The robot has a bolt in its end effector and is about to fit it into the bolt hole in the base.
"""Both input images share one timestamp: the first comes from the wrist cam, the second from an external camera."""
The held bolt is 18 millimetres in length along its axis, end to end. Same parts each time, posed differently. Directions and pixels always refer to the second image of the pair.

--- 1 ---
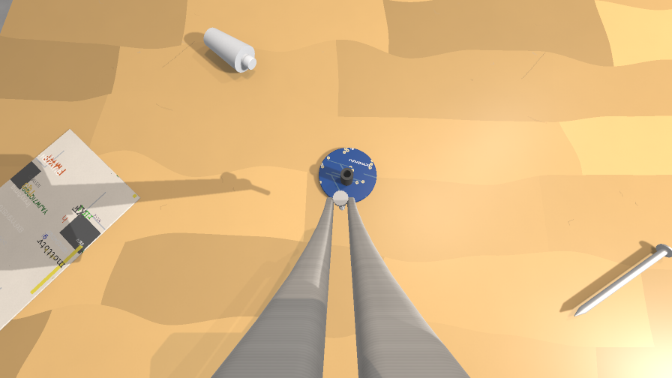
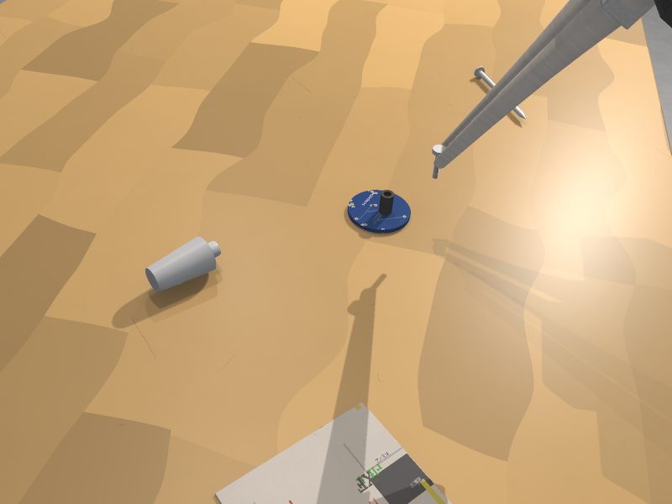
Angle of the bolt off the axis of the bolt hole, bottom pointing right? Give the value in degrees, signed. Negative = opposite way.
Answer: +2
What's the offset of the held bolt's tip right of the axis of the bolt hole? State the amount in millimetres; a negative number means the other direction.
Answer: +23.9

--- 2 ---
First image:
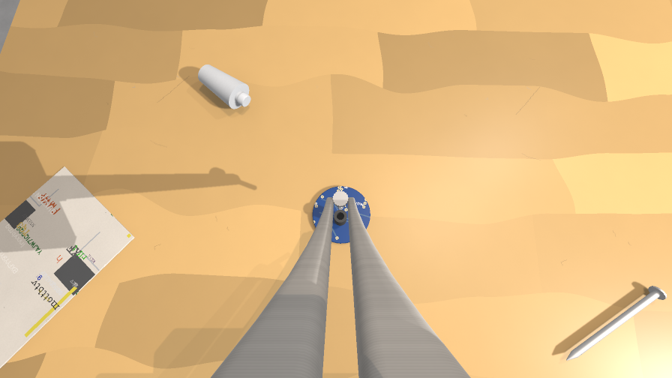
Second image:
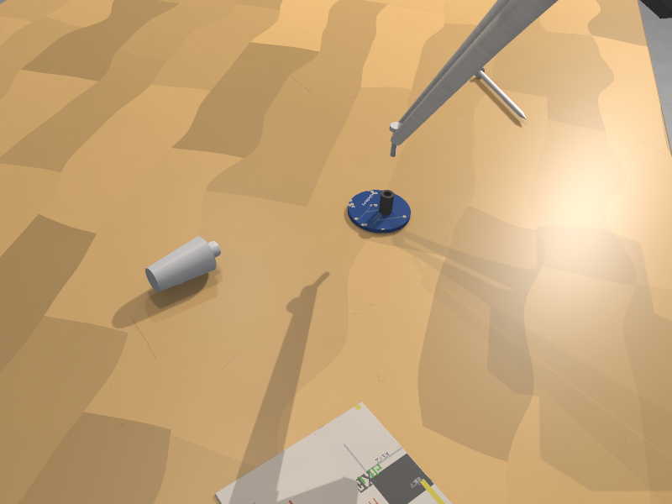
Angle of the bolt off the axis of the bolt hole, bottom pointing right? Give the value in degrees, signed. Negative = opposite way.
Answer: 0
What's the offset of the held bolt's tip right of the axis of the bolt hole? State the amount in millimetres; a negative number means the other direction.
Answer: 0.0
